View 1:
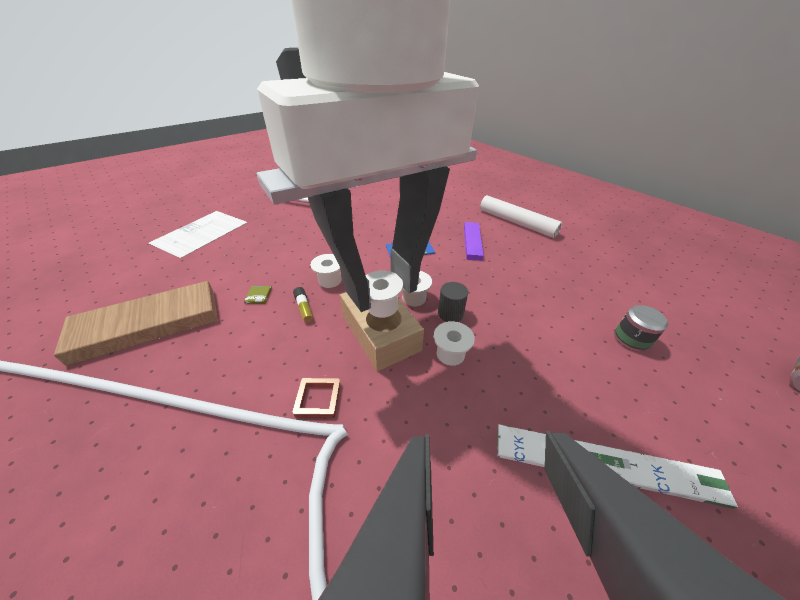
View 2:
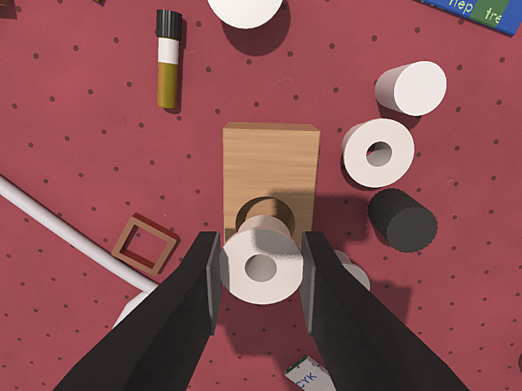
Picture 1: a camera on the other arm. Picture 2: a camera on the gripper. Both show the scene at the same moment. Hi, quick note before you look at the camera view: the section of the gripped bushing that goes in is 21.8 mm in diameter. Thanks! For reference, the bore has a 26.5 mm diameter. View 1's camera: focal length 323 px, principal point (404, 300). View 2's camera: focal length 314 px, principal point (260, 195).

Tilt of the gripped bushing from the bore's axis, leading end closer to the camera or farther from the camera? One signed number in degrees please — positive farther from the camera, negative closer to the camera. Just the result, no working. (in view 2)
-0.1
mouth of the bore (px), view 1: (383, 318)
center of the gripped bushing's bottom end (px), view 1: (382, 306)
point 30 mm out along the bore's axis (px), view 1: (383, 287)
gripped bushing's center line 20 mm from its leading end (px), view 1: (380, 285)
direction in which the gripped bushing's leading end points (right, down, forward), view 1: [0.02, 0.71, 0.70]
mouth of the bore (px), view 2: (265, 224)
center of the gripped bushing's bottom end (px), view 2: (263, 240)
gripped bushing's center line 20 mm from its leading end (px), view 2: (260, 267)
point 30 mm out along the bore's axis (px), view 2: (266, 260)
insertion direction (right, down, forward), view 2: [0.00, -0.33, 0.94]
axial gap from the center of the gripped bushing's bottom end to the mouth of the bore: 13.3 mm
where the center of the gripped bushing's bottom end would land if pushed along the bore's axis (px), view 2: (263, 226)
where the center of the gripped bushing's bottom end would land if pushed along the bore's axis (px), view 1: (383, 319)
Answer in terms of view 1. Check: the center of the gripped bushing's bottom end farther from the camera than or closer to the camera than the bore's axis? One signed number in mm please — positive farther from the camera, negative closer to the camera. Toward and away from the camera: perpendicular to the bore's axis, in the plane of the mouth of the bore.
-0.9
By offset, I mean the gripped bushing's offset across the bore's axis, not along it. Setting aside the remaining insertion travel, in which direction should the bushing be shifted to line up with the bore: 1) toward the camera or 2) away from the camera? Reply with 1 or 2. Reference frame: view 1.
2
